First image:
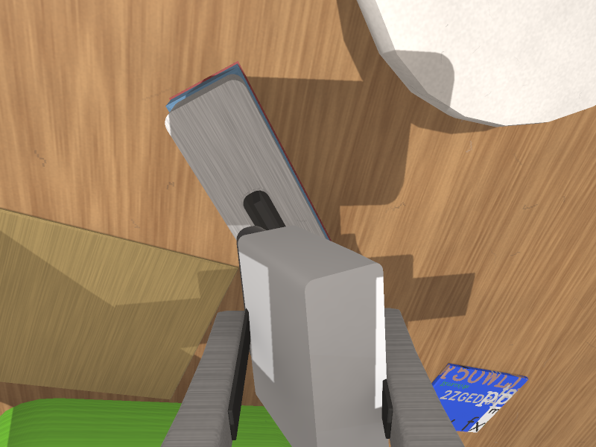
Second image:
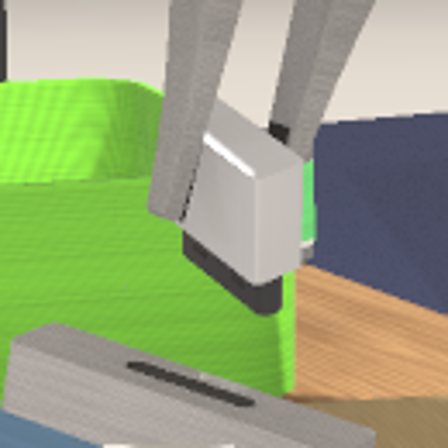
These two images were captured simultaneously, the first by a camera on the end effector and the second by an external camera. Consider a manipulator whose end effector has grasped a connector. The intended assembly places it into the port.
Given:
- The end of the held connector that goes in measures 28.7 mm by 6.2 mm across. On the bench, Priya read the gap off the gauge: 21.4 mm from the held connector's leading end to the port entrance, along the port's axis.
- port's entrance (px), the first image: (279, 241)
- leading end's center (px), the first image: (257, 294)
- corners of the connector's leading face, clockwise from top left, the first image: (234, 229), (264, 223), (277, 353), (250, 362)
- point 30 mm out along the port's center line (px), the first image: (296, 310)
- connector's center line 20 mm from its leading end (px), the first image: (301, 335)
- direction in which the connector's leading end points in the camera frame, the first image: [-0.45, -0.19, 0.87]
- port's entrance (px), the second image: (189, 384)
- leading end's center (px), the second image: (231, 279)
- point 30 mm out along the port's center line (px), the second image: (214, 242)
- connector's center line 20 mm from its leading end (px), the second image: (231, 197)
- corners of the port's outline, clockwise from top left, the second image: (120, 366), (135, 359), (260, 402), (245, 409)
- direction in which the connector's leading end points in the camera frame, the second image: [0.02, 0.82, 0.57]
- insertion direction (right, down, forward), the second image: [-0.16, 0.95, 0.28]
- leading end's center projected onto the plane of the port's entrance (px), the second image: (213, 379)
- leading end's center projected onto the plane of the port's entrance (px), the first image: (251, 248)
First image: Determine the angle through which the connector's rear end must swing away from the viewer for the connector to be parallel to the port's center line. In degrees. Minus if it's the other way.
7
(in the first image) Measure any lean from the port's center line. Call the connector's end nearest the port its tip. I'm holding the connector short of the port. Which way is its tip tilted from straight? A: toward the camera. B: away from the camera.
B
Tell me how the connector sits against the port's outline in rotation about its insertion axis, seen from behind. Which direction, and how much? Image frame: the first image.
Clockwise, 24 degrees
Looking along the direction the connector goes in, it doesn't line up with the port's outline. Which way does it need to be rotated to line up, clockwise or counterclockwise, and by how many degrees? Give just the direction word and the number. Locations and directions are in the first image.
counterclockwise 24
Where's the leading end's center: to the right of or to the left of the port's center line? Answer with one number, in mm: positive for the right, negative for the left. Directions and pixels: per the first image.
-7
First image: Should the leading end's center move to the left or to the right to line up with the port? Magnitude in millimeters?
right, 7 mm
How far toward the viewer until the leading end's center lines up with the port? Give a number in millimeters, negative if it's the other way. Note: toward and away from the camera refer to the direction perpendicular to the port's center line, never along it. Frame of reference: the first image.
0
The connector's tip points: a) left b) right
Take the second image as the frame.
b
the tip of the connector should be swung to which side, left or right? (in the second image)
left
